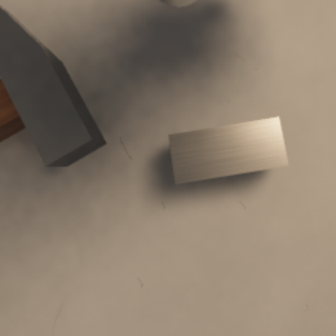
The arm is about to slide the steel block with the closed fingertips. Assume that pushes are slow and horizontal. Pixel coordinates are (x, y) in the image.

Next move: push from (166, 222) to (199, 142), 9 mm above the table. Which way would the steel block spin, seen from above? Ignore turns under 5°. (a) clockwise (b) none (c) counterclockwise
a
